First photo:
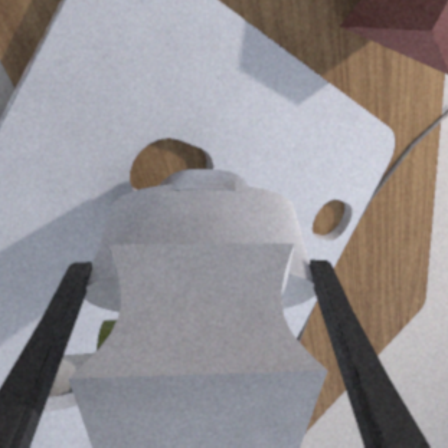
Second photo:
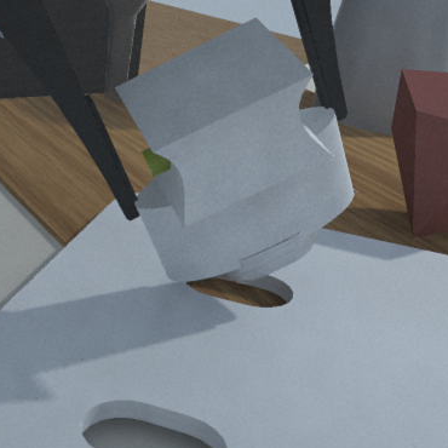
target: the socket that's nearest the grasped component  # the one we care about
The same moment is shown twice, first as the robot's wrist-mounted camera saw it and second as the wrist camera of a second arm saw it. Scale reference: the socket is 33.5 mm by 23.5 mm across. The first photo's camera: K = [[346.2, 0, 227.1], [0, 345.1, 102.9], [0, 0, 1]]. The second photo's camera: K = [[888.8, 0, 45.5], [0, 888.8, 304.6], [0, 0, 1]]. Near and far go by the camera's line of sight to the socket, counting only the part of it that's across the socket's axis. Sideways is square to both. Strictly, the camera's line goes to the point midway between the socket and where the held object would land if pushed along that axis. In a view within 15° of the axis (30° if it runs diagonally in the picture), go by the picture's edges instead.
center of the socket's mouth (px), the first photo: (174, 172)
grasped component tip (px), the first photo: (204, 193)
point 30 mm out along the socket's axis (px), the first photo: (217, 219)
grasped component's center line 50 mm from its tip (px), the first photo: (201, 361)
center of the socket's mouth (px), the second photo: (237, 284)
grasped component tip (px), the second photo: (264, 249)
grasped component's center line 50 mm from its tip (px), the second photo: (218, 113)
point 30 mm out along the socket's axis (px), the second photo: (255, 192)
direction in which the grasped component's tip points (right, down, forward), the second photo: [0.40, 0.66, 0.63]
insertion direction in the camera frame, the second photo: [-0.07, 0.87, 0.48]
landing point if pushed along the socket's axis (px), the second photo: (256, 288)
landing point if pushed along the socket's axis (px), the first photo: (187, 176)
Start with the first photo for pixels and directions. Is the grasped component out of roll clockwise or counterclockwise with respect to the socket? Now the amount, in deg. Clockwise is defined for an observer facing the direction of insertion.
counterclockwise, 33 degrees
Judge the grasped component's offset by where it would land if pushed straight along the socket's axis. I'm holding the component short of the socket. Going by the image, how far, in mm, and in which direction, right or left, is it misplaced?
2.5 mm, right
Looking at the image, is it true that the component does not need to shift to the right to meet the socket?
Yes
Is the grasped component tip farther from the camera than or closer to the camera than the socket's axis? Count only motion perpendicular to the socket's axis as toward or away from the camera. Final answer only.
farther
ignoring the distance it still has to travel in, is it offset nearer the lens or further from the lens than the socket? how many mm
further from the lens, 5.1 mm
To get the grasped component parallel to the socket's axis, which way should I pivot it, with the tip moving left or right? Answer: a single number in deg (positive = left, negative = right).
+29
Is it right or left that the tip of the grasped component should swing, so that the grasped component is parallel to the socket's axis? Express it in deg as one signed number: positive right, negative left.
-29
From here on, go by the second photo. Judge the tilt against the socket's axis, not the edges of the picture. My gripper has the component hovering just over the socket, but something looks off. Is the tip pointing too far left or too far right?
Too far right.
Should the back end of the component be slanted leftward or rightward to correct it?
It should be slanted rightward.
